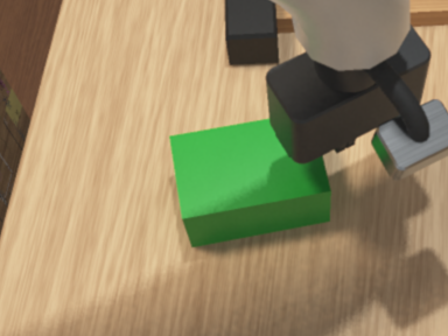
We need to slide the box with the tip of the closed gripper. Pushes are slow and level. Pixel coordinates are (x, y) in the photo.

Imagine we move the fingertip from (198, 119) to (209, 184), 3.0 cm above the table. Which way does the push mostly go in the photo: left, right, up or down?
down

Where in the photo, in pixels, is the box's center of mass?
(251, 179)

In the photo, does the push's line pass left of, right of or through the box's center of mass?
Left of it

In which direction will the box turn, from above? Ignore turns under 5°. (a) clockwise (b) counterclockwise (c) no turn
b
